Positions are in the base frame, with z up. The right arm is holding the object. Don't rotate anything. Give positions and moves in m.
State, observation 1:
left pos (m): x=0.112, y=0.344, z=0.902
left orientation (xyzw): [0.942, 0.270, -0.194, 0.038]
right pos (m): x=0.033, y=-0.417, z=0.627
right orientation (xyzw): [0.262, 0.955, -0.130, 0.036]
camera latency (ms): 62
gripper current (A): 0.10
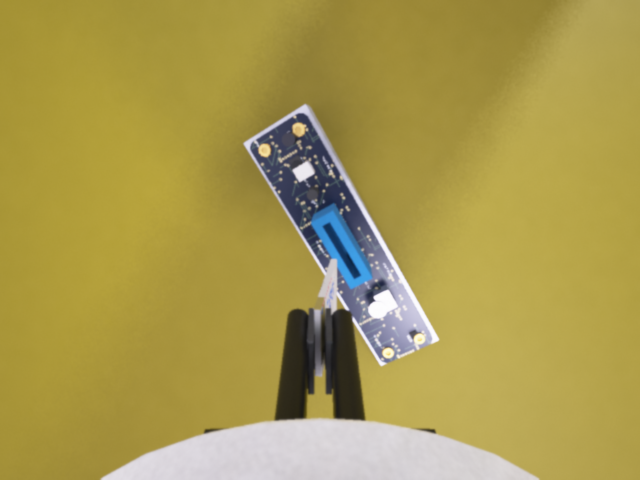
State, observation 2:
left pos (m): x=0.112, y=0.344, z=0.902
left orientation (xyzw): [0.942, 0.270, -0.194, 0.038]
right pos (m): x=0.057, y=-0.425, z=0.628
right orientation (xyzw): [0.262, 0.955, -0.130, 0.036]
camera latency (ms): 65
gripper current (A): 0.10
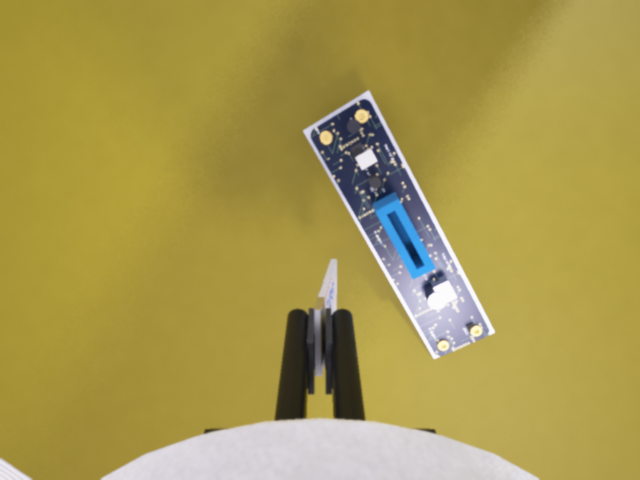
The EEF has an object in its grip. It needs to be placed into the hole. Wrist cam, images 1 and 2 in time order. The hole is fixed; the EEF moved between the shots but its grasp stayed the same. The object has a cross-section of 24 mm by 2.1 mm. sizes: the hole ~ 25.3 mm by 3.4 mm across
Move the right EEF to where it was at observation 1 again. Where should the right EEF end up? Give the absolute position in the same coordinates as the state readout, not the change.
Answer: x=0.033, y=-0.417, z=0.627
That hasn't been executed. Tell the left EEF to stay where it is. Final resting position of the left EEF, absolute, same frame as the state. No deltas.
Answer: x=0.112, y=0.344, z=0.902
